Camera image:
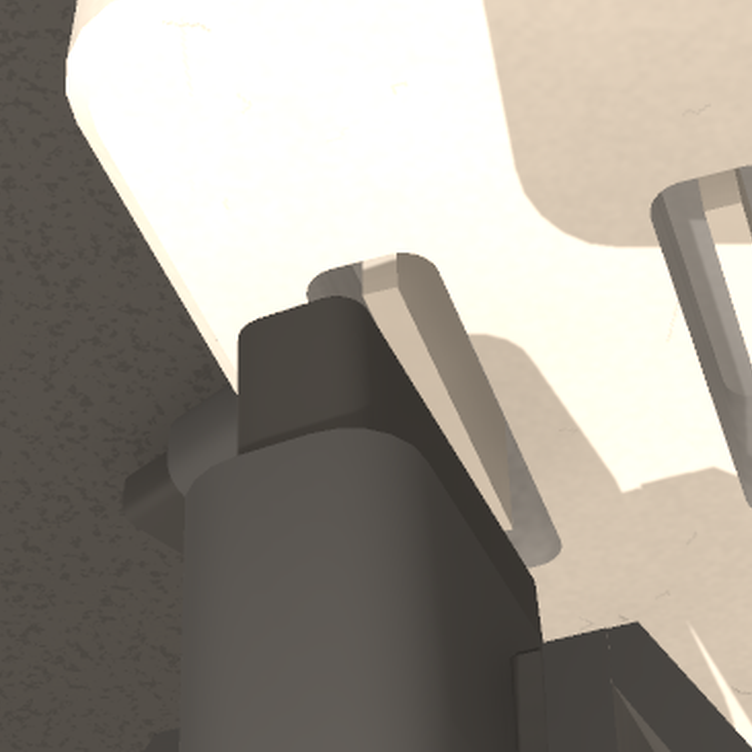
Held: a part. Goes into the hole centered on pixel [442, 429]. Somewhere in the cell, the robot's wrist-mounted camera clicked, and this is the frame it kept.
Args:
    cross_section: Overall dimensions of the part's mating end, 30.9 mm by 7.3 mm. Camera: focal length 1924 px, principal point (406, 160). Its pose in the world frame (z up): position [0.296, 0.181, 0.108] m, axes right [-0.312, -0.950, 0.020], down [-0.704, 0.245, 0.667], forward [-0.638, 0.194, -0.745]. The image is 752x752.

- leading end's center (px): (397, 469)
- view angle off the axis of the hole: 49.9 degrees
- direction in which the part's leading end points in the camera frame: [-0.06, -0.68, 0.73]
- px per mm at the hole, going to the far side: 10.3
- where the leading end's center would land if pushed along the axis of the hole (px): (395, 358)
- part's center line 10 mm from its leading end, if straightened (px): (400, 616)
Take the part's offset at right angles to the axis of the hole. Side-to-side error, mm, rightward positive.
-2.8 mm
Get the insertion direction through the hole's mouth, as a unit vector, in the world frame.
[0.00, 0.00, -1.00]
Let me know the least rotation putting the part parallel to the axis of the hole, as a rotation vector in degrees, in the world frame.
[-2, 2, 0]
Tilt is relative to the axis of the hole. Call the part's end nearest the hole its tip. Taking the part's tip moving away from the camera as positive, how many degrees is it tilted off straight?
-1.5°
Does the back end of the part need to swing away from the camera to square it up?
No
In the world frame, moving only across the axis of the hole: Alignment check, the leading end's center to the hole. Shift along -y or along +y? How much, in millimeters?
0.7 mm -y
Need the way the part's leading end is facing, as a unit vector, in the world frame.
[0.04, 0.03, -1.00]
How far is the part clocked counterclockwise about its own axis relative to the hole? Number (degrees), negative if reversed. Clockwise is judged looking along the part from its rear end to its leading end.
+3.2
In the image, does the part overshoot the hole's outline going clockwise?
No.
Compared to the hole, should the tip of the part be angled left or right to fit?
Right.
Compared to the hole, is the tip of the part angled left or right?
Left.
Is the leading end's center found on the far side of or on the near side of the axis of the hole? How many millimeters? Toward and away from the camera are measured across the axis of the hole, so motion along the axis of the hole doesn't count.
6.8 mm to the near side
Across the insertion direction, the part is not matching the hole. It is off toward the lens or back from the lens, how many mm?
Toward the lens, 6.8 mm.
